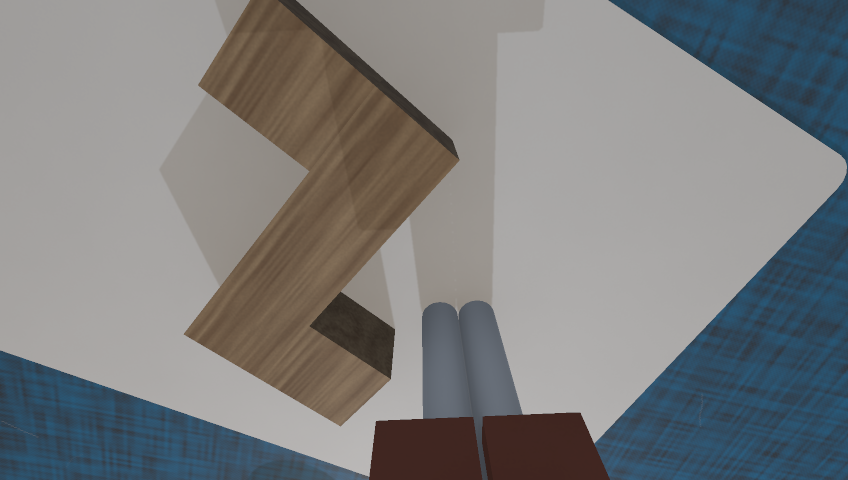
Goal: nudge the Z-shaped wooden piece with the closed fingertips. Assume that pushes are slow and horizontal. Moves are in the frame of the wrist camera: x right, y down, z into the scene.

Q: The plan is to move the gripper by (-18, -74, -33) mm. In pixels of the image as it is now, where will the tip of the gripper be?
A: (410, 107)

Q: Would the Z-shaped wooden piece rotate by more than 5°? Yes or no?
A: Yes
